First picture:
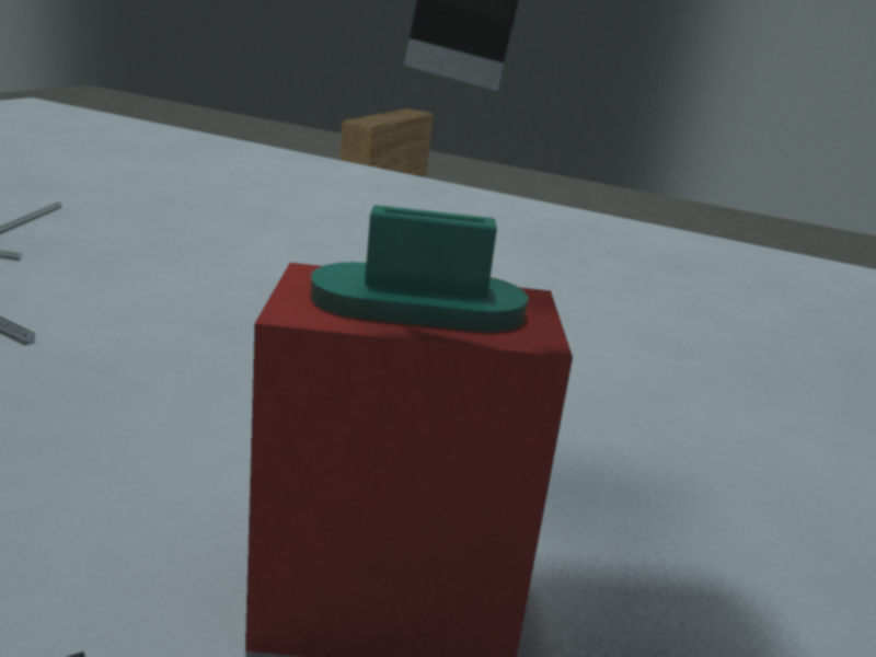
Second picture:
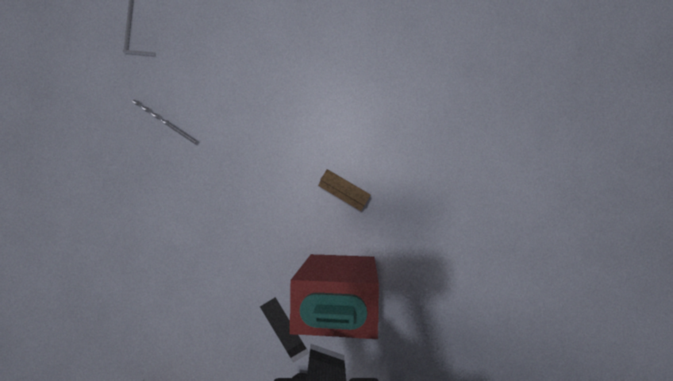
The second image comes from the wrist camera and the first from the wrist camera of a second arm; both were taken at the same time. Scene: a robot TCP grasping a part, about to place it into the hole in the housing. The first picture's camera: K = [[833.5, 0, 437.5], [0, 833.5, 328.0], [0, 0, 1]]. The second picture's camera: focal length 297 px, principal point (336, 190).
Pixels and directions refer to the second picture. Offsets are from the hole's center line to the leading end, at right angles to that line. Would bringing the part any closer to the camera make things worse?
No
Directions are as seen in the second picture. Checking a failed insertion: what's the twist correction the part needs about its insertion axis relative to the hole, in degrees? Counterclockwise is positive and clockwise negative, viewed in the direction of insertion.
19°
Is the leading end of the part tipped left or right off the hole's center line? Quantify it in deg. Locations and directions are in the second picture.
6° left
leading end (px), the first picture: (449, 77)
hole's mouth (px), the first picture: (434, 215)
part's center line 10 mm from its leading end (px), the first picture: (465, 8)
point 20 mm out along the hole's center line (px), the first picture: (448, 90)
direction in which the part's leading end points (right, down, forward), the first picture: [-0.22, 0.90, 0.37]
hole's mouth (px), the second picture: (332, 320)
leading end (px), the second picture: (327, 350)
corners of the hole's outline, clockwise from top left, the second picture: (316, 318), (348, 320), (348, 323), (316, 321)
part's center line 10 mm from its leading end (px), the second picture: (327, 364)
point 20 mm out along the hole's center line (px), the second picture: (328, 341)
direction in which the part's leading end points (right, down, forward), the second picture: [-0.02, -0.01, 1.00]
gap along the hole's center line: 22.2 mm
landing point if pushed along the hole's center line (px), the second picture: (332, 325)
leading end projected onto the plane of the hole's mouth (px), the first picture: (434, 219)
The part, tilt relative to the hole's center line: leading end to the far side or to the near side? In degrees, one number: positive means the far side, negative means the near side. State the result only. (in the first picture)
0
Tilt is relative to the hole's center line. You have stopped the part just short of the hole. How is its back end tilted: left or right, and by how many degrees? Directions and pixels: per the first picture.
Right, 6°
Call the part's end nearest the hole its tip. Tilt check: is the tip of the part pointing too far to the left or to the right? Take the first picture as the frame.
left
